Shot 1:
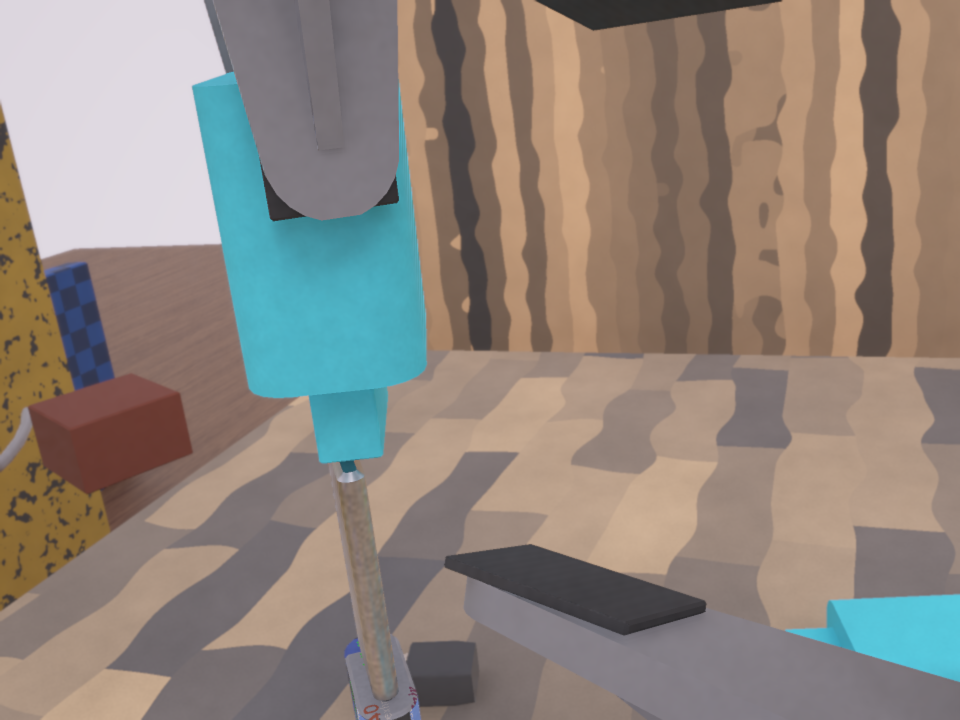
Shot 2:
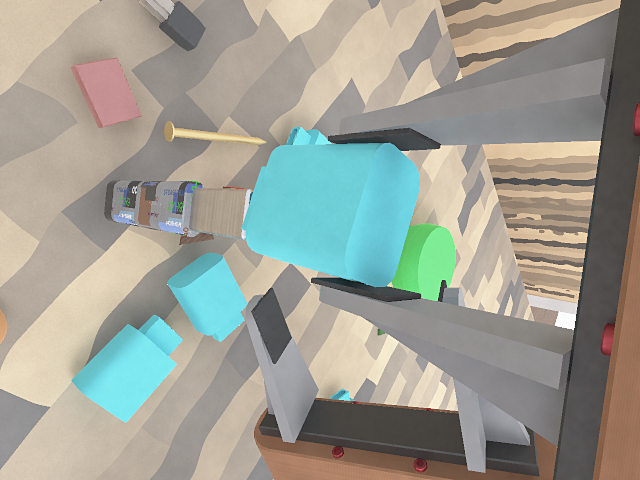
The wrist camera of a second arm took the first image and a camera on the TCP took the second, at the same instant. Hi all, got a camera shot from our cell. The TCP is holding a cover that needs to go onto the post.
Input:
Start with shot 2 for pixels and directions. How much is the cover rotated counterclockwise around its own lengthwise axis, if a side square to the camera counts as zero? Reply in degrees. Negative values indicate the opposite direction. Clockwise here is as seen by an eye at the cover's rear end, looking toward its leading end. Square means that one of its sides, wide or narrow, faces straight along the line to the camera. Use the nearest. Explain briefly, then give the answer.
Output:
Across its leading end, its midline runs from (250, 232) to (270, 171)
Square to the camera, that would run from (257, 234) to (264, 168)
So it's rolled about 14° clockwise
Final answer: -14
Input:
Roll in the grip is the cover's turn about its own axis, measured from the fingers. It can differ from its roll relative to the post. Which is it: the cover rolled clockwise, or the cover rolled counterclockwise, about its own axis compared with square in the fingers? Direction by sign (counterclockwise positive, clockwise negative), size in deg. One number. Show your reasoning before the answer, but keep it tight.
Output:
Across its leading end, its midline runs from (250, 232) to (270, 171)
Square in the fingers, that would run from (256, 234) to (265, 169)
So it's rolled about 13° clockwise
Final answer: -13
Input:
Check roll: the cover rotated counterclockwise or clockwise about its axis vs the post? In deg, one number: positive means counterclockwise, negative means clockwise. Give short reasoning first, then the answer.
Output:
Across its leading end, its midline runs from (250, 232) to (270, 171)
Matched to the post, that would run from (256, 234) to (265, 169)
So it's rolled about 13° clockwise
Final answer: -13
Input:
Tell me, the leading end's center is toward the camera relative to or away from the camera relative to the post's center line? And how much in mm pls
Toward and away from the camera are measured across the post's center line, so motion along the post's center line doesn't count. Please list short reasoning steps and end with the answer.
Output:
Shot 2: leading end at (260, 201), post at (250, 214)
Shot 1: leading end at (356, 427), post at (342, 451)
Let g be the gap along the axis, d the offset away from shot 2's camera, and s the offset downward in shot 2
s ≈ -5.0 mm
In shot 2 it looks 3.3 mm out along the axis: 0.6 g + 0.8 d + 0.02 s = 3.3
In shot 1 it looks 3.3 mm out along the axis: 0.92 g + 0.05 d - 0.38 s = 3.3
Solving: g = 1.3 mm, d = 3.2 mm
Final answer: away, 3.2 mm
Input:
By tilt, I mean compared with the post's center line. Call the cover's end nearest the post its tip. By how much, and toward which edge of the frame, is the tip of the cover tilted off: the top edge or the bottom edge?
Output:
2° toward the top edge
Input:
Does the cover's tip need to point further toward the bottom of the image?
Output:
Yes
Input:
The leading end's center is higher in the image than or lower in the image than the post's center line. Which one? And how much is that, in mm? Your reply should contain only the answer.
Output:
higher, 5.0 mm
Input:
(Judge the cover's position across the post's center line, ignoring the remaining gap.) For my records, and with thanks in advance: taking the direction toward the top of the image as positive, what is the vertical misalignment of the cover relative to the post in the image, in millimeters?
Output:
+5.0 mm
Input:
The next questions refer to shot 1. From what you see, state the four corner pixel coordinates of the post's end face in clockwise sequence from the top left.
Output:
(329, 433), (342, 431), (357, 470), (343, 473)
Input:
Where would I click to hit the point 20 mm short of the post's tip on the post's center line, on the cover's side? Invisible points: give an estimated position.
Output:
(322, 324)
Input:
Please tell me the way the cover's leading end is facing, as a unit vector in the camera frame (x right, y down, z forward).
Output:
[0.09, 0.93, 0.35]
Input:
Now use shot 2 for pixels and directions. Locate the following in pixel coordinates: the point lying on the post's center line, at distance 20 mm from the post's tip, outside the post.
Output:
(287, 218)
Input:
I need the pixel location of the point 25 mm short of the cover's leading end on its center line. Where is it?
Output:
(309, 208)
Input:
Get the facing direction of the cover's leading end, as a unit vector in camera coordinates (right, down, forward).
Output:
[-0.72, -0.15, 0.68]
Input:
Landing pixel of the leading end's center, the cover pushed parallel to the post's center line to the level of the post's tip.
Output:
(258, 201)
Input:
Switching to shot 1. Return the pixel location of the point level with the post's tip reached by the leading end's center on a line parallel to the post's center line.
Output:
(357, 435)
